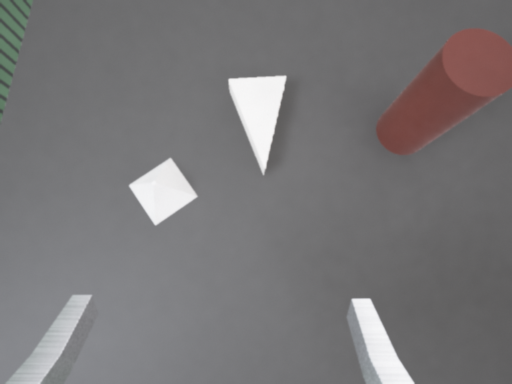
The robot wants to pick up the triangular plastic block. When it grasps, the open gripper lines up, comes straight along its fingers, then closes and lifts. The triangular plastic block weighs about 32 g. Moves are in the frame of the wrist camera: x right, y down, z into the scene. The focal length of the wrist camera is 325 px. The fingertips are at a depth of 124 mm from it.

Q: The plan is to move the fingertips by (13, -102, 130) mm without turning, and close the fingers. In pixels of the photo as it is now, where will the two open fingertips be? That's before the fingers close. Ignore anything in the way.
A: (193, 116) and (317, 119)

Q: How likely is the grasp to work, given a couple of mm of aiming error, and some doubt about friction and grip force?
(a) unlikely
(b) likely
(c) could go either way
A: c

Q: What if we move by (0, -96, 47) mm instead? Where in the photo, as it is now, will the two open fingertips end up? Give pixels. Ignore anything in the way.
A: (139, 91) and (323, 95)

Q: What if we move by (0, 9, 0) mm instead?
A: (96, 328) and (349, 331)

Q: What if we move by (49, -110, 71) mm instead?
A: (235, 80) and (396, 84)

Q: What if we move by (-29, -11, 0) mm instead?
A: (19, 274) and (273, 278)

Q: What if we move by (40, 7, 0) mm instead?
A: (200, 323) and (452, 326)

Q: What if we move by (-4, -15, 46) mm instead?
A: (131, 245) and (315, 248)

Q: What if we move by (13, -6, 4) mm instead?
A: (132, 285) and (378, 288)
